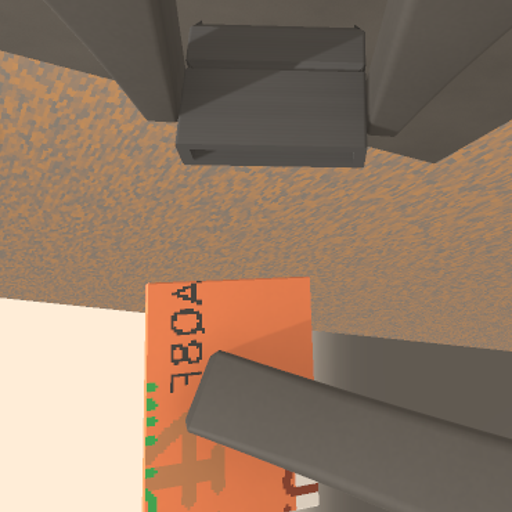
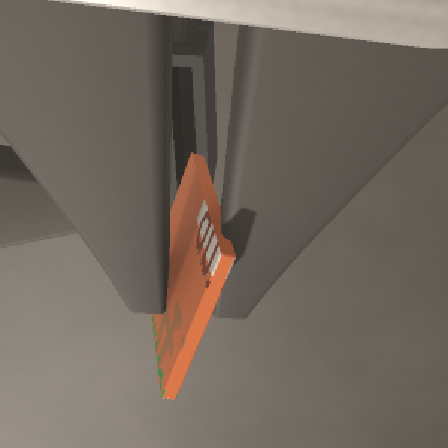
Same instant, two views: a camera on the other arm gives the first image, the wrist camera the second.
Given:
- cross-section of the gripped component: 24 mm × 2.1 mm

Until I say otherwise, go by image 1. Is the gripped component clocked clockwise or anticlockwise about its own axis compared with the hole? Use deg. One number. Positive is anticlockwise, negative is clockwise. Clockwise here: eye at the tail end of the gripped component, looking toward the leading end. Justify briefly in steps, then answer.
Across its leading end, its midline runs from (147, 283) to (307, 276)
Matched to the hole, that would run from (148, 284) to (312, 275)
So it's rolled about 22° clockwise
So: -22

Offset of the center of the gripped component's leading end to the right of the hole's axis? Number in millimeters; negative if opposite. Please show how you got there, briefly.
Leading end at (231, 279), hole at (272, 156)
Gap along the axis ≈ 20.1 mm
Pushed straight in, it lands at (240, 155)
Its miss has a component of 31.9 px to the left
Scale that way ≈ 6.26 px/mm
Offset = 31.9 / 6.26 = 5.1 mm
So: -5.1

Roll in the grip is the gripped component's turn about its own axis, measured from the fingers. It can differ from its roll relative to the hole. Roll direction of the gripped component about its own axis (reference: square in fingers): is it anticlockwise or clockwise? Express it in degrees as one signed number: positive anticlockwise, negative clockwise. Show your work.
Across its leading end, its midline runs from (147, 283) to (307, 276)
Square in the fingers, that would run from (146, 284) to (312, 275)
So it's rolled about 16° clockwise
So: -16

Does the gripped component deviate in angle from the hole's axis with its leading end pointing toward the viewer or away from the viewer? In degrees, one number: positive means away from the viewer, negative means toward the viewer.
-12

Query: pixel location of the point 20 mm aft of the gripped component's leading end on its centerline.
(233, 425)

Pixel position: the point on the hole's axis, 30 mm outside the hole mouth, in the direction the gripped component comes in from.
(262, 350)

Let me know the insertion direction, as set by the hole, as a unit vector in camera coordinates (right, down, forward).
[0.00, -0.90, 0.44]

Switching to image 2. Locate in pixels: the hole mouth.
(184, 137)

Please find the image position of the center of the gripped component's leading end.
(173, 219)

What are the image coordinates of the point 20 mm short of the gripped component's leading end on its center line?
(186, 283)

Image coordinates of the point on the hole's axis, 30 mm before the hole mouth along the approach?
(163, 224)

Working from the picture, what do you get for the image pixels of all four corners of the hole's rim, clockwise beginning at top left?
(168, 66), (191, 67), (199, 200), (178, 199)

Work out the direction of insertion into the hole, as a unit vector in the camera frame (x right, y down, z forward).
[-0.02, -0.64, 0.76]

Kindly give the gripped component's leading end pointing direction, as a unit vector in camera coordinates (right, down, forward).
[-0.23, -0.58, 0.78]

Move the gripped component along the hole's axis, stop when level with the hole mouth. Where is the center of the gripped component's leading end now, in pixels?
(186, 163)

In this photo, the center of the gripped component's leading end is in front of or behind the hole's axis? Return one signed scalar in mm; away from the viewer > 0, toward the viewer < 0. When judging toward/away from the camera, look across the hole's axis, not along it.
4.9

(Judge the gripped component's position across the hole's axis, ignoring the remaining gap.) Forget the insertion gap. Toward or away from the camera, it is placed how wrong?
Too far away from the camera
